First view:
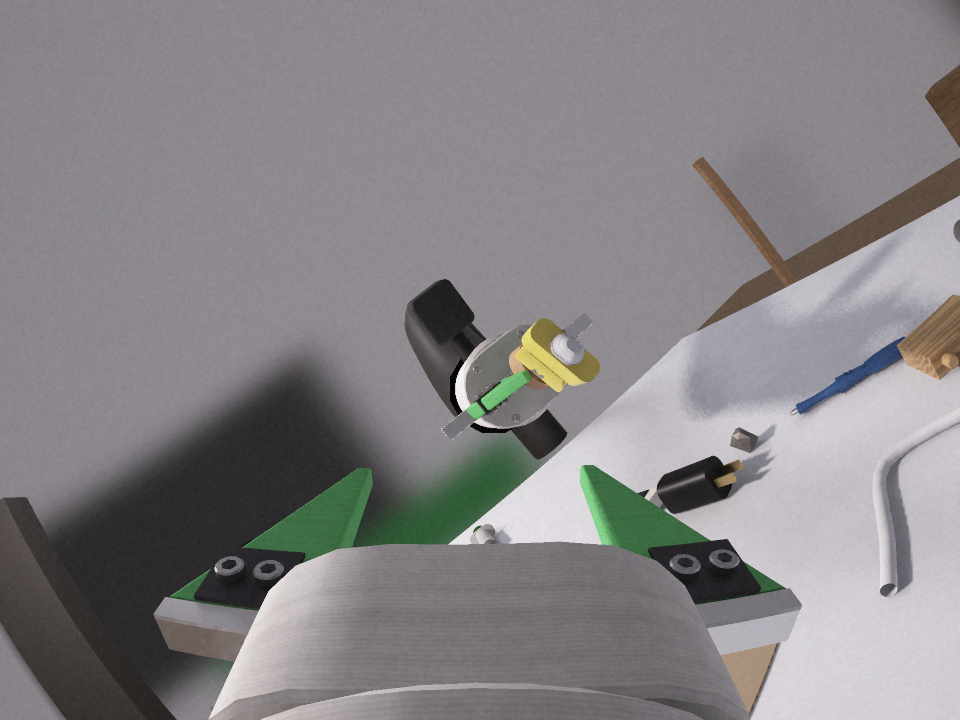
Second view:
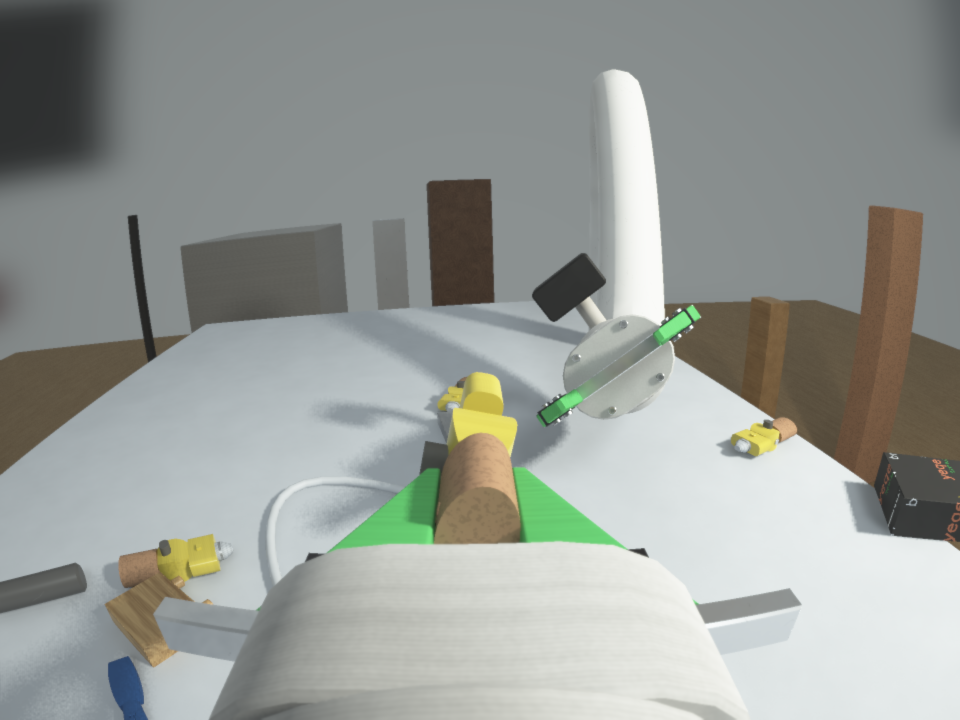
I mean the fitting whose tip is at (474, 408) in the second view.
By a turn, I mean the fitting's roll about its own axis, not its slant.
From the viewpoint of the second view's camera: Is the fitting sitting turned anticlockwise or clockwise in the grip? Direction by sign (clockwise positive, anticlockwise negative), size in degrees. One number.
12
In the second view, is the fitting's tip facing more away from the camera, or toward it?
Away
